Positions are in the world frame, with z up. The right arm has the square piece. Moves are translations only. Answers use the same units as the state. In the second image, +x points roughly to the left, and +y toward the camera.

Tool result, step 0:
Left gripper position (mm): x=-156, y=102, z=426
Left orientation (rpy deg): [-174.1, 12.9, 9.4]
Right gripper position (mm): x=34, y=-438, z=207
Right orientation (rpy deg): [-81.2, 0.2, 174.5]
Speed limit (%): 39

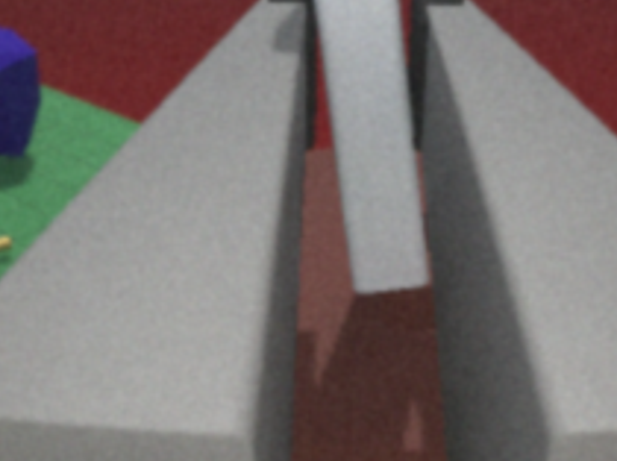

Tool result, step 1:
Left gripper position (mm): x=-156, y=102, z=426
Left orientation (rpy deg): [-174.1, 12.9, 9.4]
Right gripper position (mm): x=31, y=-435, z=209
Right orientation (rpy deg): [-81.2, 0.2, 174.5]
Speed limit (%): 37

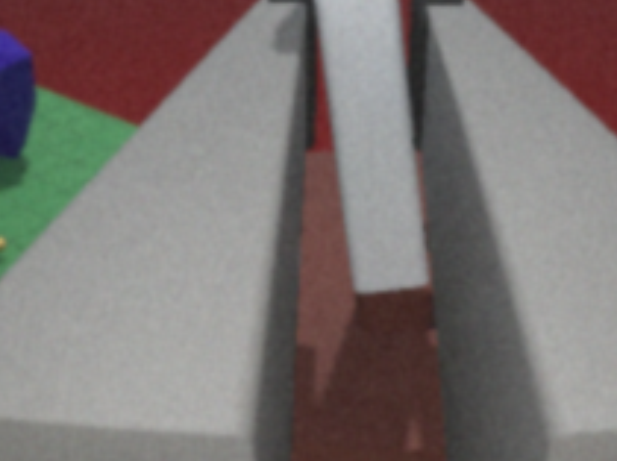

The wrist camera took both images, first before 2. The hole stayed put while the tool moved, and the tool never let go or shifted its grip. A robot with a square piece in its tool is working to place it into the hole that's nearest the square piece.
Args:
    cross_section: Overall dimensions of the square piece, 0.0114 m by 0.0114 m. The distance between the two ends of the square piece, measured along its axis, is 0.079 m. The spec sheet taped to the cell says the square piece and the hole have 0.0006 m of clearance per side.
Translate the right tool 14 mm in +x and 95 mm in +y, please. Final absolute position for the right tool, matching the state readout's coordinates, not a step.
x=45, y=-340, z=209

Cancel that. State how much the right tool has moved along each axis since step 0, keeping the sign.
x=-3, y=3, z=2
